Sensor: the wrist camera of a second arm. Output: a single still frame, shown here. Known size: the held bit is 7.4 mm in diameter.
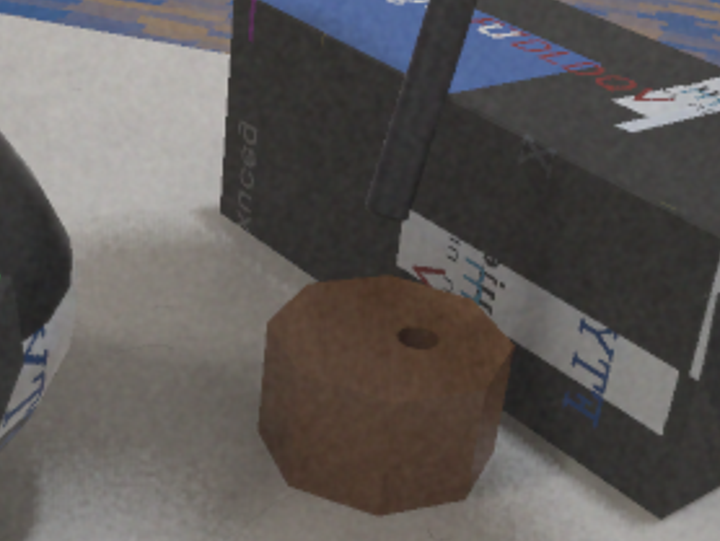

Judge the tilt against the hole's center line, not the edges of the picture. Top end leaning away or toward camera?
away

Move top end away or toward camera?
toward

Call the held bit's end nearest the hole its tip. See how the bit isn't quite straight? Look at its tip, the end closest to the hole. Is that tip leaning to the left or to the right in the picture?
Left

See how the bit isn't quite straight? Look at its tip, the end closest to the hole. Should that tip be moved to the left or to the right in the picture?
Right

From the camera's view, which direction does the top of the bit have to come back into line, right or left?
Left

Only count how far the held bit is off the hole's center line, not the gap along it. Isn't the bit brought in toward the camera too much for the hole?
Yes

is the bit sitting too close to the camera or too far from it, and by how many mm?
too close to the camera, 7 mm

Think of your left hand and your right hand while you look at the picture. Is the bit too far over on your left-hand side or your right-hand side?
It's too far over on the left-hand side.

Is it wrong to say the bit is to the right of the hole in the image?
Yes
